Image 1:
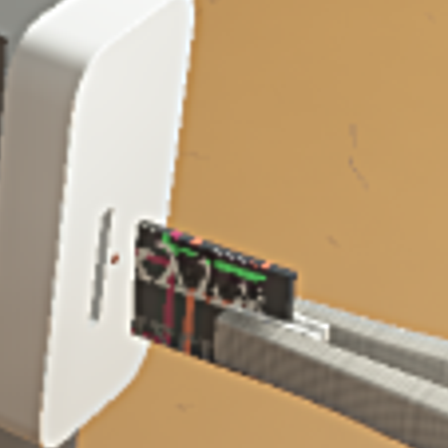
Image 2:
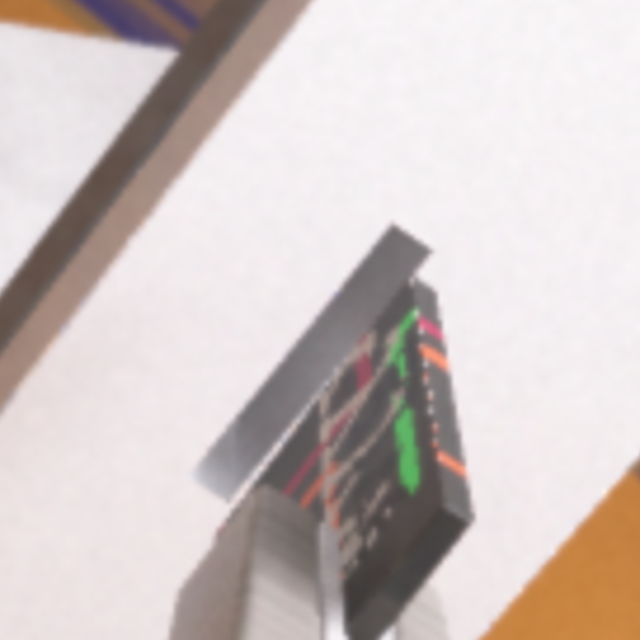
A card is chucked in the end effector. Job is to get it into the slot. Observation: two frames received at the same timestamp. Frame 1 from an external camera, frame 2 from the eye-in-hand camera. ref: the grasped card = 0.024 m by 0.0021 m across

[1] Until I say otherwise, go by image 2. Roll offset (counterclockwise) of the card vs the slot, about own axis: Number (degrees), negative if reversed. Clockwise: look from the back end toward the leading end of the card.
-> 1

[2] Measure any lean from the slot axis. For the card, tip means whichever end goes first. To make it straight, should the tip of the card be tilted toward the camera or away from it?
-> The tip should be tilted 3° toward the camera.

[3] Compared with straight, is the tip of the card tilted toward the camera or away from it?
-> The tip is tilted 3° away from the camera.
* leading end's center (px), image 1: (136, 277)
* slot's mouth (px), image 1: (100, 269)
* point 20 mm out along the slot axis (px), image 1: (192, 308)
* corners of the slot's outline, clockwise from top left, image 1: (101, 215), (112, 206), (99, 321), (88, 330)
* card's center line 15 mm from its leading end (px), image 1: (206, 302)
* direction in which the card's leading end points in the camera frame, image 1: [-0.76, -0.37, 0.53]
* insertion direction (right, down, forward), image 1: [-0.77, -0.42, 0.49]
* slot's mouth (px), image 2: (308, 366)
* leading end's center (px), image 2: (323, 412)
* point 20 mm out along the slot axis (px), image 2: (301, 517)
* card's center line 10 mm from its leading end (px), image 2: (326, 482)
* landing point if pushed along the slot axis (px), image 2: (325, 362)
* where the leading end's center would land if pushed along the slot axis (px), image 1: (103, 263)

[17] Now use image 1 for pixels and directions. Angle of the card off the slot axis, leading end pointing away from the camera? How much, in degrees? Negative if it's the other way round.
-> 3
